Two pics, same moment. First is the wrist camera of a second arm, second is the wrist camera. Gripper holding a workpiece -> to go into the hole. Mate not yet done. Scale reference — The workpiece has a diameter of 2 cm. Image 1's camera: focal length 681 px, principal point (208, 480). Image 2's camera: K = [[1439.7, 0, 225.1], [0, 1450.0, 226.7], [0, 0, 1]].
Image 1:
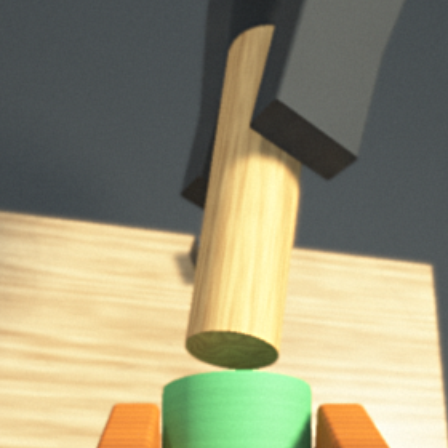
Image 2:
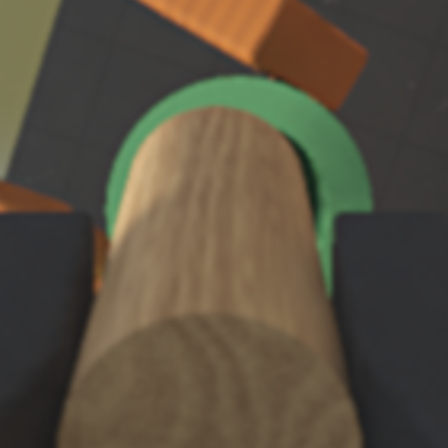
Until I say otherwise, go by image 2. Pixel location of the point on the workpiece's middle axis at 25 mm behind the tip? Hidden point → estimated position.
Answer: (214, 254)
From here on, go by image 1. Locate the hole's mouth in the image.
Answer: (236, 391)
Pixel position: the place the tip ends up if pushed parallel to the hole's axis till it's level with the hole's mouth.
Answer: (231, 387)
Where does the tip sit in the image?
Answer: (231, 351)
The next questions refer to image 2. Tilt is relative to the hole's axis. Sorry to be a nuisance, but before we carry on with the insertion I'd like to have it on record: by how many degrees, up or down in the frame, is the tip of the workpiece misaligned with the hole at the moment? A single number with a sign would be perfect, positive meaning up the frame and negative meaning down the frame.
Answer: +9°
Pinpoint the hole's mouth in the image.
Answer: (239, 211)
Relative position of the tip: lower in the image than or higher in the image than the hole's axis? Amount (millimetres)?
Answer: 2.9 mm higher
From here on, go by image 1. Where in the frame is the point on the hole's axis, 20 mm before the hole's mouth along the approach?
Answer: (235, 302)
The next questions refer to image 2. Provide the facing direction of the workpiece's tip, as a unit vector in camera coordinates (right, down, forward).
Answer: [0.00, -0.26, 0.96]
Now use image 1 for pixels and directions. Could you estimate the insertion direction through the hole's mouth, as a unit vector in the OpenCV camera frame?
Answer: [0.00, 0.99, -0.13]
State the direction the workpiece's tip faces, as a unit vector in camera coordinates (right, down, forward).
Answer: [-0.13, 0.97, -0.21]
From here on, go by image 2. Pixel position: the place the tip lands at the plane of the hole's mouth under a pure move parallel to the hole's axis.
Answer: (217, 187)
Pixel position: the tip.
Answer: (216, 192)
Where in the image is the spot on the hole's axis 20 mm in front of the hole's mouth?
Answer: (240, 229)
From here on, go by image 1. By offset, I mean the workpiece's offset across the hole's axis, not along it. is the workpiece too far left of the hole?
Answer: yes
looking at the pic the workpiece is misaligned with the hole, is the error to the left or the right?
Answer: to the left
